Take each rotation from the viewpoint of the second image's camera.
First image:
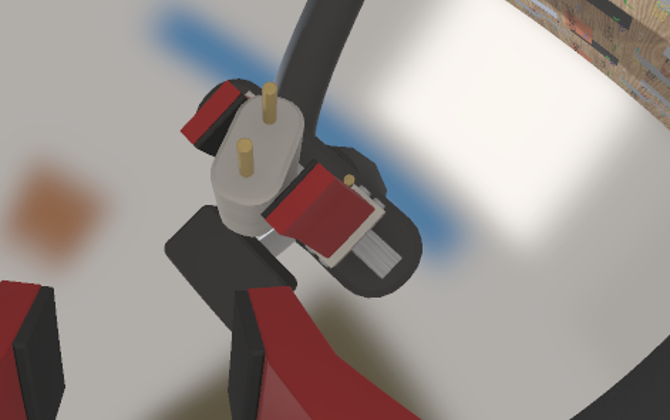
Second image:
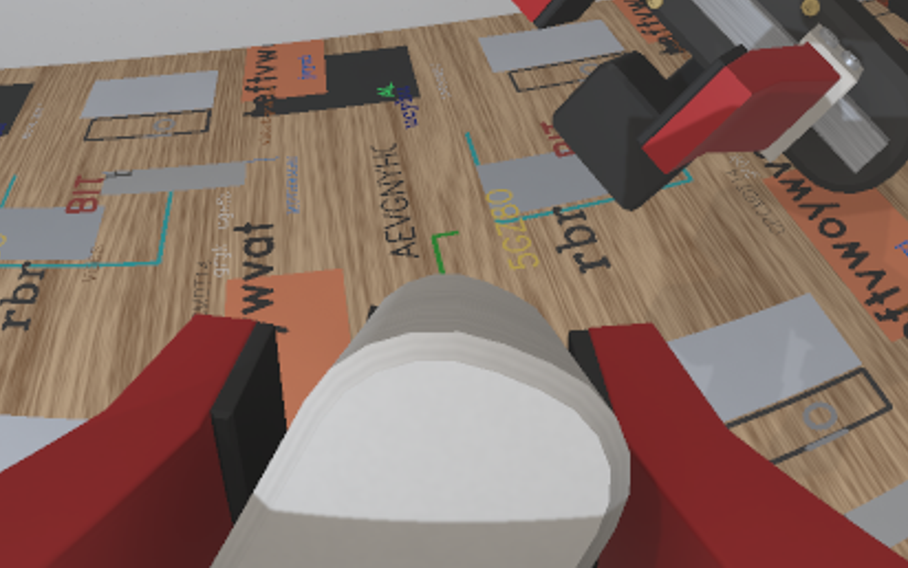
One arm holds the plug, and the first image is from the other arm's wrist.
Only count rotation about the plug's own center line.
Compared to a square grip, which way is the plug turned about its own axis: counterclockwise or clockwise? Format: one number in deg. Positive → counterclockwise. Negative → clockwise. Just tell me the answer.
-26
